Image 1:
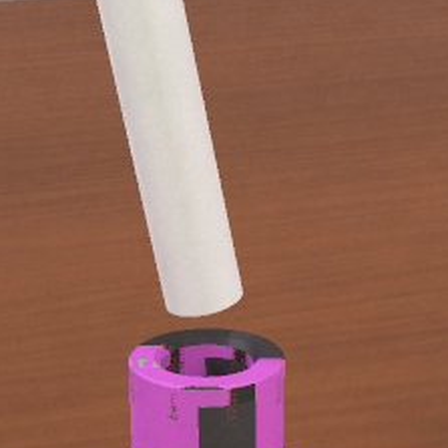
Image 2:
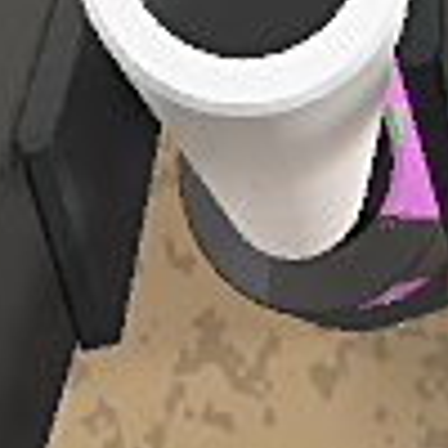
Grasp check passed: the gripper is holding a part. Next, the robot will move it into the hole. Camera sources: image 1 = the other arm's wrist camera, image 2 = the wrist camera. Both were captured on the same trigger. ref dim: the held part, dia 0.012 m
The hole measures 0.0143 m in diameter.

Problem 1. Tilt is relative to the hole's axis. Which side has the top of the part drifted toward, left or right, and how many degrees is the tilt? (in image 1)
Left, 10°
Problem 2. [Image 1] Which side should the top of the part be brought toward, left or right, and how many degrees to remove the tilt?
Right, 10°
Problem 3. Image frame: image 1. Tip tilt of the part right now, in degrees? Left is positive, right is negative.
-10°
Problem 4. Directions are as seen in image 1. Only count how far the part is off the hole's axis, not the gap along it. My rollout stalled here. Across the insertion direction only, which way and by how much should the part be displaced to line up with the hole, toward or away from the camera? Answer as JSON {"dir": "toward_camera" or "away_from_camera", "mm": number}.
{"dir": "toward_camera", "mm": 1}
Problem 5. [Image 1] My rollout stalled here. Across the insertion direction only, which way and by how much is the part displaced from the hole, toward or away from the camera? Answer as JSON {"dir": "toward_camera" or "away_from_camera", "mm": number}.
{"dir": "away_from_camera", "mm": 1}
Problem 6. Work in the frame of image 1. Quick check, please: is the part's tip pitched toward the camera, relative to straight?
No
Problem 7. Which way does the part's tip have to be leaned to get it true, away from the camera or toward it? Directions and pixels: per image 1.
Toward
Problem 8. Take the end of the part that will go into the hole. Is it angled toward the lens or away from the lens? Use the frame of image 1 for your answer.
Away from the lens
